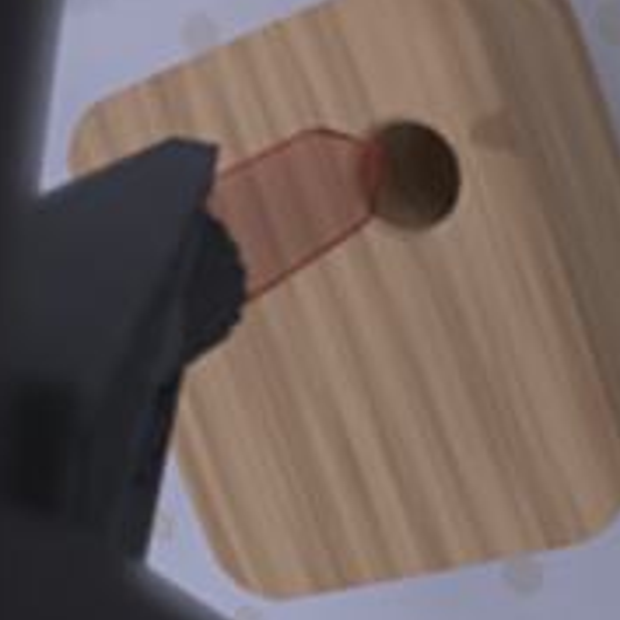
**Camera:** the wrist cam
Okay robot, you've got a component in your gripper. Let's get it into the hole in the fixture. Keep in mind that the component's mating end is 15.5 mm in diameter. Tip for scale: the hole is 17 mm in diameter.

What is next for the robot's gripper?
Tilt the component's back end 5° up in the image and 4° closer to the camera, pivoting on its tip. Move the component 4.5 mm down in the image. Then push it straight in.

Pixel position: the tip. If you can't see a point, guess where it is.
(372, 157)

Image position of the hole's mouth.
(405, 178)

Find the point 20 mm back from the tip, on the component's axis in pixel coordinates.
(304, 196)

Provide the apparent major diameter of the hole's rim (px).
114

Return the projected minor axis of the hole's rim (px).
103

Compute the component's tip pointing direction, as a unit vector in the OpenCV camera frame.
[0.43, -0.35, 0.83]

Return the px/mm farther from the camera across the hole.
6.1

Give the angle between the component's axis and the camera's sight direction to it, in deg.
31

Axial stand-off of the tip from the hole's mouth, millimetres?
8.8 mm

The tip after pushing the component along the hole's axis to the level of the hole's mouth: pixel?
(397, 148)
